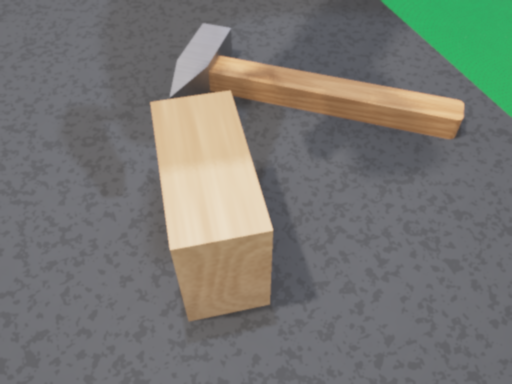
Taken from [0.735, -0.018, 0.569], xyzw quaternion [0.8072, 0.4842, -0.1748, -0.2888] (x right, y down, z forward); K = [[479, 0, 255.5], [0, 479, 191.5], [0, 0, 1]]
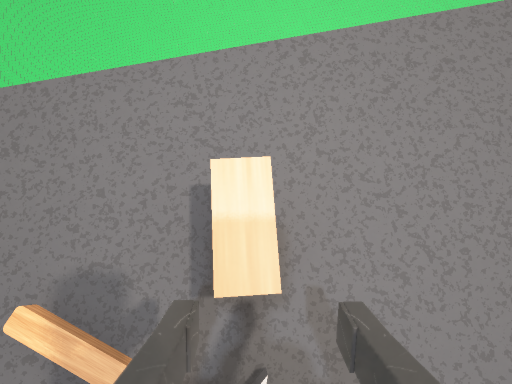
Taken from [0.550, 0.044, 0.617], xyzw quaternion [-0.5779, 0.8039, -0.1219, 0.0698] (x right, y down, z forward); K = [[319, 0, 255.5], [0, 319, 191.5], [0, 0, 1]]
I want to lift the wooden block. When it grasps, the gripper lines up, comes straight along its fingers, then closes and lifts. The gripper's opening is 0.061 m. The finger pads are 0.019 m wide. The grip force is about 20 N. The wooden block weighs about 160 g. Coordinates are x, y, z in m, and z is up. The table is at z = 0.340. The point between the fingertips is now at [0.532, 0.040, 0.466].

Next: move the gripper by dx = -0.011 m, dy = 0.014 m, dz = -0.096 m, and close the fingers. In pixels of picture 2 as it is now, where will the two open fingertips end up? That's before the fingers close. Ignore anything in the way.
[203, 328] and [288, 328]

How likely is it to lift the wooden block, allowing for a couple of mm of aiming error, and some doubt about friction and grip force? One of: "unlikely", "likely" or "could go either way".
unlikely

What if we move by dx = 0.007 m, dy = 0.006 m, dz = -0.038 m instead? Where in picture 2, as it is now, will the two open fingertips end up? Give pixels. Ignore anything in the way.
[194, 303] and [303, 304]

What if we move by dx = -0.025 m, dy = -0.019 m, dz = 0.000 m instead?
[259, 363] and [400, 364]

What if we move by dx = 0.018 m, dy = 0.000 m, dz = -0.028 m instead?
[197, 281] and [310, 282]

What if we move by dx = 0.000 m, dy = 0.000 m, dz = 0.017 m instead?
[192, 325] and [349, 326]
